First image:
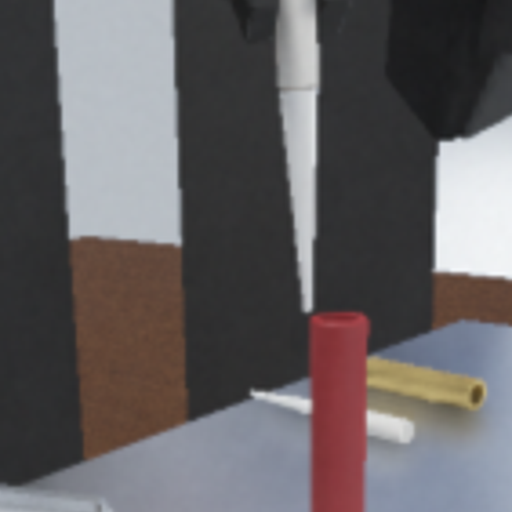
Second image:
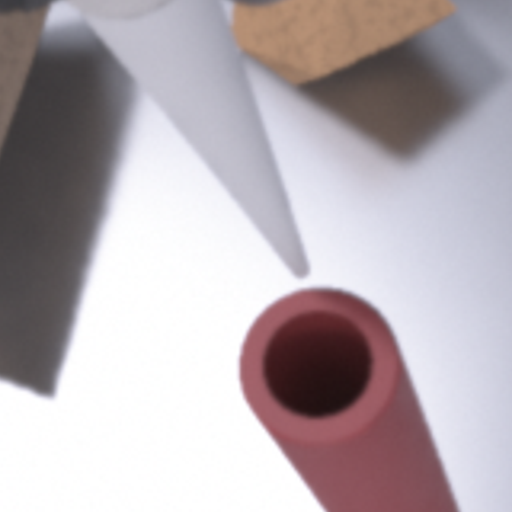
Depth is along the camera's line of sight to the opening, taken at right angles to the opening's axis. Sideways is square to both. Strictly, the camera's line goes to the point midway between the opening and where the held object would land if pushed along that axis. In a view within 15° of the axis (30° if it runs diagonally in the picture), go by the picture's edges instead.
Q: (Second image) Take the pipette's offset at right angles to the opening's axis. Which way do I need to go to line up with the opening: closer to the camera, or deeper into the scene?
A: Closer to the camera.
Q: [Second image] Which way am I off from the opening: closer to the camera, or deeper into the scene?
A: Deeper into the scene.
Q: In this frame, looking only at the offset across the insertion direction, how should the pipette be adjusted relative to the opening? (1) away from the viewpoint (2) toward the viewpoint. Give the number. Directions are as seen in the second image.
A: 2
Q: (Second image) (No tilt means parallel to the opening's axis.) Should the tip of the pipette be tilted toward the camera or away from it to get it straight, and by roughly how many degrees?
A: Away from the camera, 2°
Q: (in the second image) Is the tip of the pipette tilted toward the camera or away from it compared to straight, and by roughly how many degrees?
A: Toward the camera, 2°
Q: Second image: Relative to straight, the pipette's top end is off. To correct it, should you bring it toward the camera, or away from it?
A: toward
